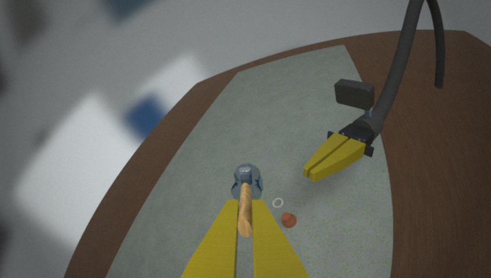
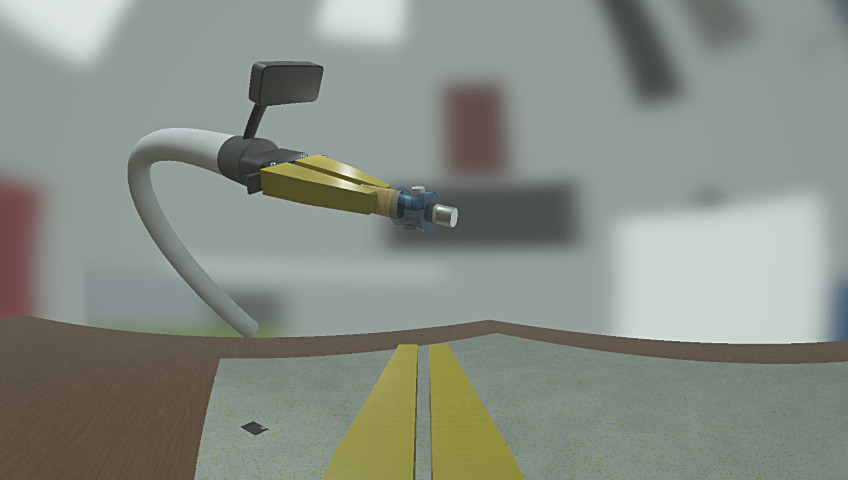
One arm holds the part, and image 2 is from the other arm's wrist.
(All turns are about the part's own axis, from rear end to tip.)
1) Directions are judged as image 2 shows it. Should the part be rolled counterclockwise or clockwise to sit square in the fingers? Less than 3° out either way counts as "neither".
Counterclockwise
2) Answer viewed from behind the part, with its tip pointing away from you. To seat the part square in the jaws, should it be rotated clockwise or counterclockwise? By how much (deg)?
Clockwise, 7°
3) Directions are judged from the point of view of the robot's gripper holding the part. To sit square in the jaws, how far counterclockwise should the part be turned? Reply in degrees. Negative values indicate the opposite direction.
-7
